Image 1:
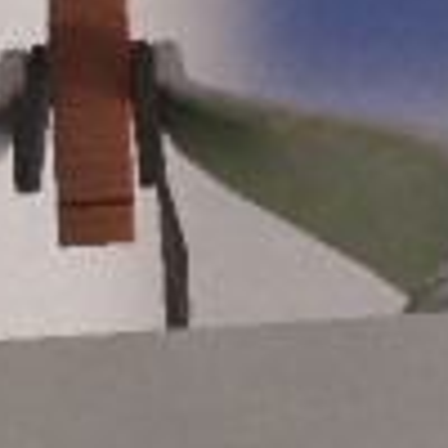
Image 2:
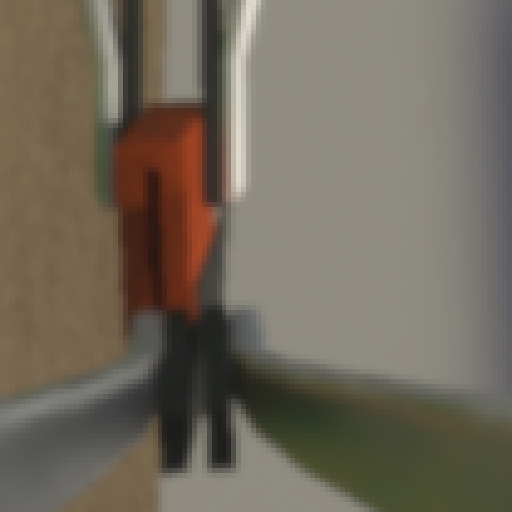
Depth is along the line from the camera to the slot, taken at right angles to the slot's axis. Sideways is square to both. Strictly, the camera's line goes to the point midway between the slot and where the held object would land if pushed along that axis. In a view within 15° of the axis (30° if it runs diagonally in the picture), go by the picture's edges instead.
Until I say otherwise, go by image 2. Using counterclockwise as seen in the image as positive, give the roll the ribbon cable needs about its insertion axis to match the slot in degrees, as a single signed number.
6.0
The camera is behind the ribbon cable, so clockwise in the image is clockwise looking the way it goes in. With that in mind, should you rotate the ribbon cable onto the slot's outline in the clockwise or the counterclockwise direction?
Rotate it in the counterclockwise direction.
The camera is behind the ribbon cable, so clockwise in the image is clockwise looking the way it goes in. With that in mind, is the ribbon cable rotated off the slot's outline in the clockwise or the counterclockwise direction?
It's rotated off in the clockwise direction.
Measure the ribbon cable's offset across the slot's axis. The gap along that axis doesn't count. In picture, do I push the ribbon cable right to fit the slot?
No
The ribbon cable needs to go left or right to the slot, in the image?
Left
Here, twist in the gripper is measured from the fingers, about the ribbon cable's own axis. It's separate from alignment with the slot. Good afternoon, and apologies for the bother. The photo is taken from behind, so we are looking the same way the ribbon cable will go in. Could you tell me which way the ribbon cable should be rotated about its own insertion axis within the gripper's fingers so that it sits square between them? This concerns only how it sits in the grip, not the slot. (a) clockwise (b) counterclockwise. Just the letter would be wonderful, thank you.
b
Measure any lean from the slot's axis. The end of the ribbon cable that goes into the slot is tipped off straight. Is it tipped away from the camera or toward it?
away
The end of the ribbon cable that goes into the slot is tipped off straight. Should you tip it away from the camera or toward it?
toward
